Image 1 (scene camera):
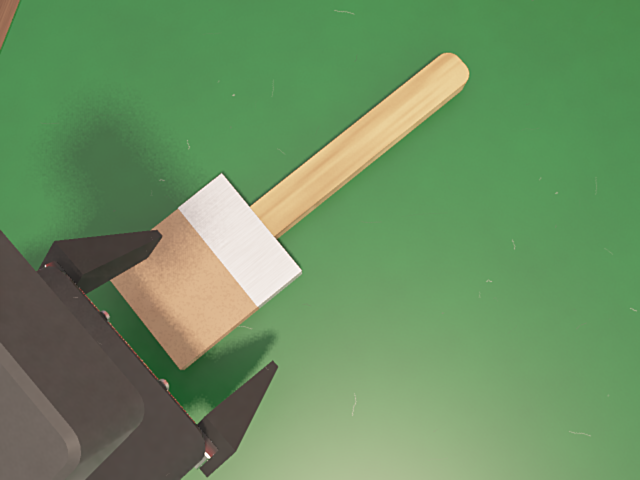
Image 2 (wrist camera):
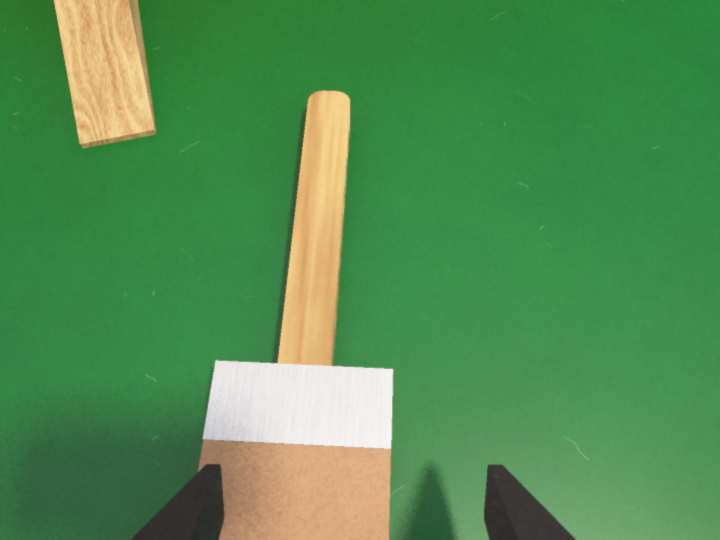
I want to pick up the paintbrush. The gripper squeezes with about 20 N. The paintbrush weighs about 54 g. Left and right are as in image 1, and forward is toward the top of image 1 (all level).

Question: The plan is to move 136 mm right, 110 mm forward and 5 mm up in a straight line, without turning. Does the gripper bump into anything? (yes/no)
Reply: no
